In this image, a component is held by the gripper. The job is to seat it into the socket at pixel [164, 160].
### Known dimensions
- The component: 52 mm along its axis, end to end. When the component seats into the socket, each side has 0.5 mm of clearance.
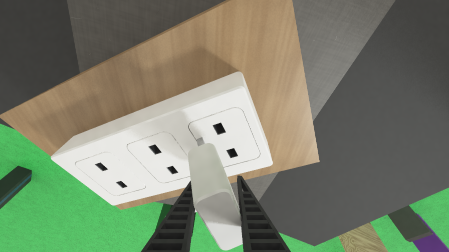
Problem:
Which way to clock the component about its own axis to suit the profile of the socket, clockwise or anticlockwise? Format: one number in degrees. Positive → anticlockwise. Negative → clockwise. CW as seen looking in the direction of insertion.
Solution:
7
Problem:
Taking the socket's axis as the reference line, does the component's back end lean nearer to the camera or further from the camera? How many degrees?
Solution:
11° nearer
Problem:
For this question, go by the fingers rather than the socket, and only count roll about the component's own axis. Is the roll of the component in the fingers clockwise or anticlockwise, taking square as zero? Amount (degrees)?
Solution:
18° anticlockwise
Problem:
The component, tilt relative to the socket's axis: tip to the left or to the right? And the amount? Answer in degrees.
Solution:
13° left
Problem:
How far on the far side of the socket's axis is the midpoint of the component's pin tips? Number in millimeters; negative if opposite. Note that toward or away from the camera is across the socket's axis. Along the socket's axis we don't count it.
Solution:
-17.0
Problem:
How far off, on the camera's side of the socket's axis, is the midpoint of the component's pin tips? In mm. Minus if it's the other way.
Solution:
17.0
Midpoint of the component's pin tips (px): x=206, y=153
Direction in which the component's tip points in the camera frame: [-0.24, -0.47, 0.85]
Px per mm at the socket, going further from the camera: 1.0
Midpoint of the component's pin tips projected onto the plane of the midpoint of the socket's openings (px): x=206, y=152
